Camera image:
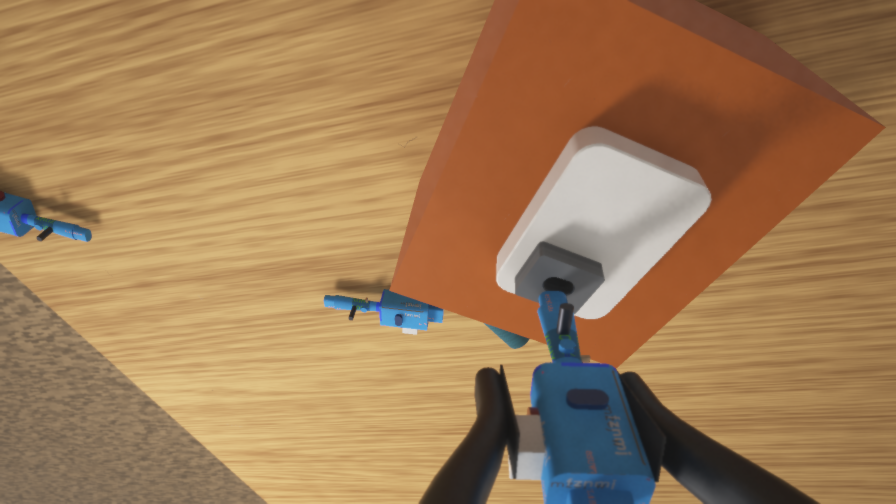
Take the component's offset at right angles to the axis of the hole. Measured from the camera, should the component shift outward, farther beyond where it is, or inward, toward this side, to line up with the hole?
Inward
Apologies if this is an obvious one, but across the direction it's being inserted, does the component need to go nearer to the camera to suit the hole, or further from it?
nearer
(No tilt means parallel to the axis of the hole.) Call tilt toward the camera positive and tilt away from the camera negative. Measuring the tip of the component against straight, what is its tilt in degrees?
-7°
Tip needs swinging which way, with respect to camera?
Toward the camera.
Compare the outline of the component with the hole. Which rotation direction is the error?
Counterclockwise
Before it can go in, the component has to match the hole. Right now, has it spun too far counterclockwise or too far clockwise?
counterclockwise
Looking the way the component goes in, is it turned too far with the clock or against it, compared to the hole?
Against it
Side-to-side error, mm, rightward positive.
-2.7 mm
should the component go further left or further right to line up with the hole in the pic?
further right
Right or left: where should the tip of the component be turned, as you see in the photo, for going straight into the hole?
right
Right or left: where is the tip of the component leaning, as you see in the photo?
left
